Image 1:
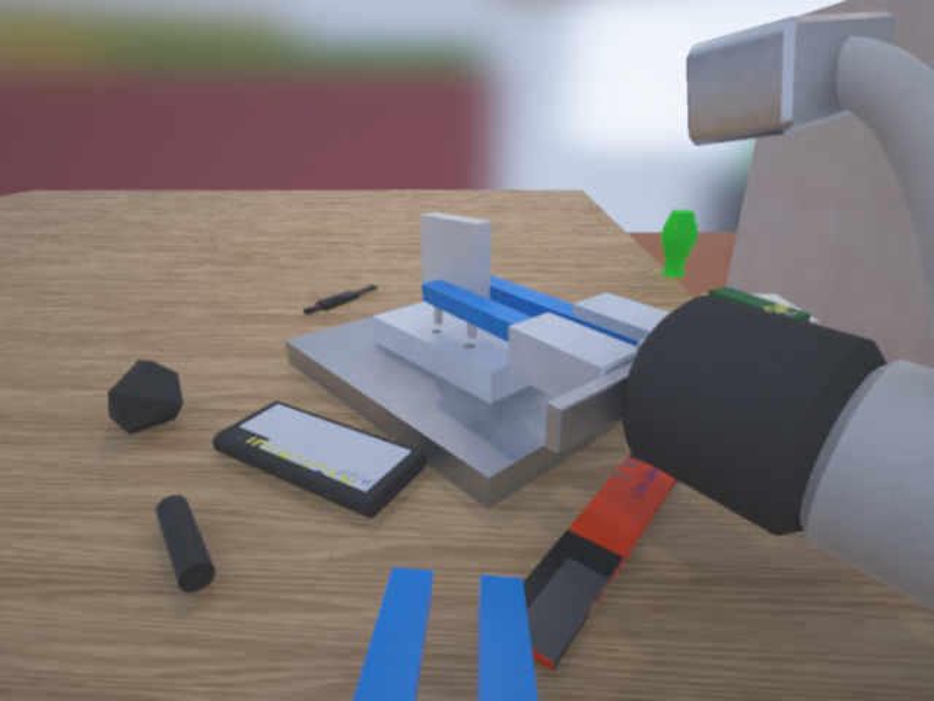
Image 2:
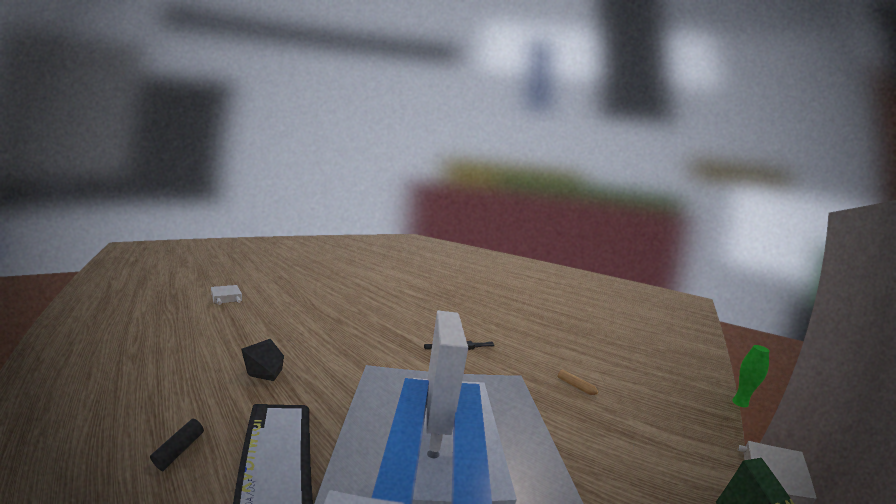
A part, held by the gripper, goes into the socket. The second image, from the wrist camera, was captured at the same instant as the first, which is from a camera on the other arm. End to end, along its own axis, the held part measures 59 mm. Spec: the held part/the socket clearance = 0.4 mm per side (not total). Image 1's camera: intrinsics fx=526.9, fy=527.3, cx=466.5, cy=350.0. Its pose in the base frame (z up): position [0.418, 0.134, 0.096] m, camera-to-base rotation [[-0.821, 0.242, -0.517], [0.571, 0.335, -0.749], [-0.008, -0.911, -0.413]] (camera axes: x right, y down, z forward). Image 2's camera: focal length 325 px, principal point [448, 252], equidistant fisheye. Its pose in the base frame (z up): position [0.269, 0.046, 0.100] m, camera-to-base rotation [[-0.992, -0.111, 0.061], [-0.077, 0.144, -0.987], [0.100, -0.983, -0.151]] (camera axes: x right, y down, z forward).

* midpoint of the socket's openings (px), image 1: [452, 338]
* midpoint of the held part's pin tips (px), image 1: [454, 330]
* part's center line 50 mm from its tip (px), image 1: [454, 236]
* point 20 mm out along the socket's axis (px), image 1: [451, 303]
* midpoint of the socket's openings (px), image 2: [433, 436]
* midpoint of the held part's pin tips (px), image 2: [433, 431]
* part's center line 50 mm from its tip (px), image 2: [447, 345]
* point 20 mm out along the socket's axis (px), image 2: [436, 406]
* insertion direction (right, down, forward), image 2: [-0.10, 0.98, 0.15]
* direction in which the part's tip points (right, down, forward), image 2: [-0.14, 0.98, 0.13]
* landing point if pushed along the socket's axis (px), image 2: [432, 439]
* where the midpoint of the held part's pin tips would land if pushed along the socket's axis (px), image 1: [454, 339]
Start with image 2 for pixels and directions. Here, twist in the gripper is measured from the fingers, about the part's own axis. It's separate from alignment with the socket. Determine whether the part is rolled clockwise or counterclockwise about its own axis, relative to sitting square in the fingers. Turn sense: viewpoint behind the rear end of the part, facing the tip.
counterclockwise
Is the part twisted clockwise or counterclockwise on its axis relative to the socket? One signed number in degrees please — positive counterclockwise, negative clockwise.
0.8
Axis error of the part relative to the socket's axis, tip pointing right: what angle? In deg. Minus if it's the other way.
-2.3
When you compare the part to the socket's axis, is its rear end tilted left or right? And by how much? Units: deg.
right, 2.3°
